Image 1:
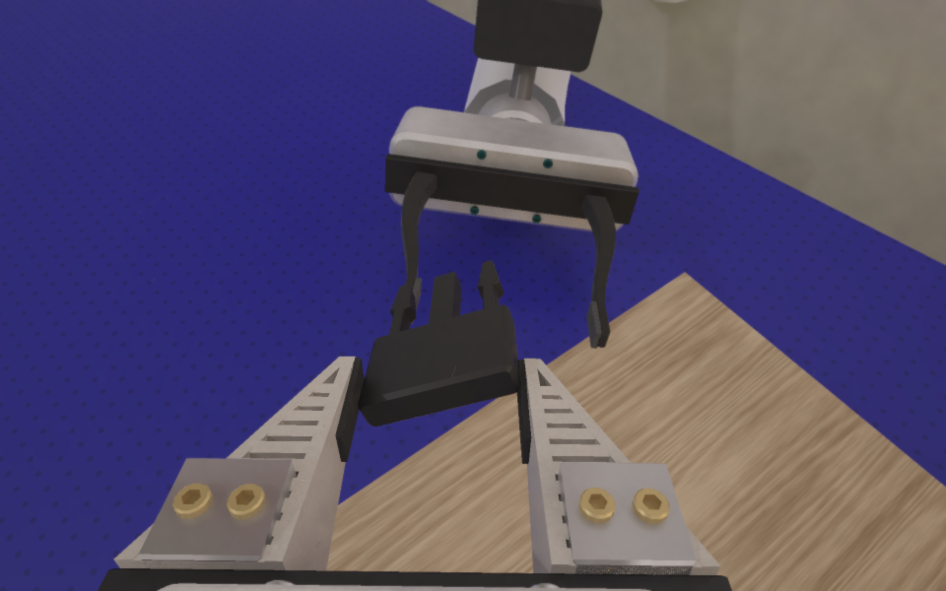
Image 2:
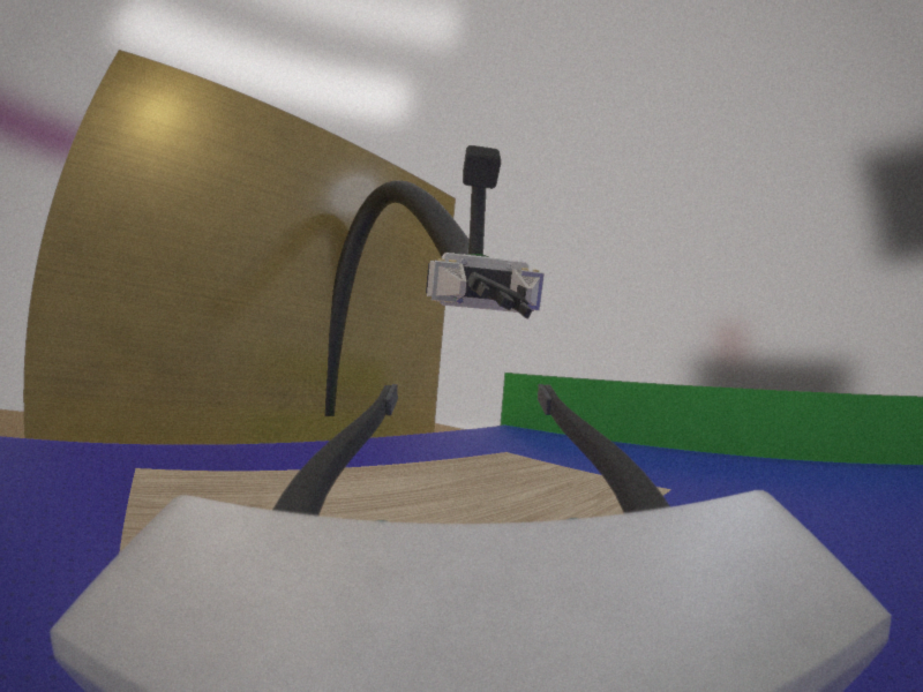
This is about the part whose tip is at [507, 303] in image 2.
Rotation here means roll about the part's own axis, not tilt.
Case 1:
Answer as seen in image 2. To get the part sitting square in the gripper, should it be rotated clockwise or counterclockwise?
counterclockwise
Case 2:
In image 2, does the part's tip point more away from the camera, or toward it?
toward
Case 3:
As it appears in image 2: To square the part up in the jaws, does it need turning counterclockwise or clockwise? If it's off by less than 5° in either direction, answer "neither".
counterclockwise
